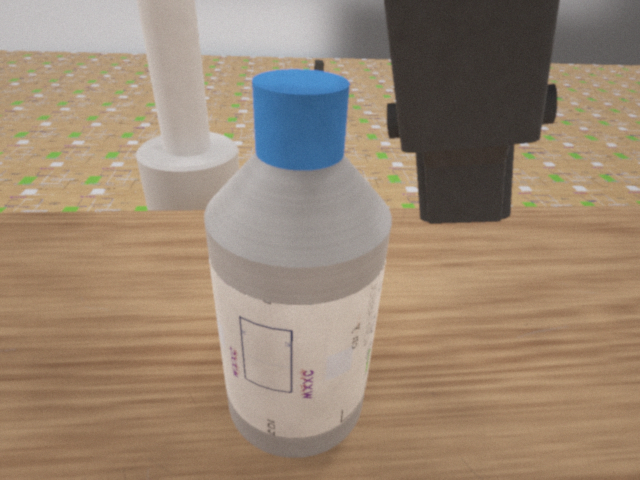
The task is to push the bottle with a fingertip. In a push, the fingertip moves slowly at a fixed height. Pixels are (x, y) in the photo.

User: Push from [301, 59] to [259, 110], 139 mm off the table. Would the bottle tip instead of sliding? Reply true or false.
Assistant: true
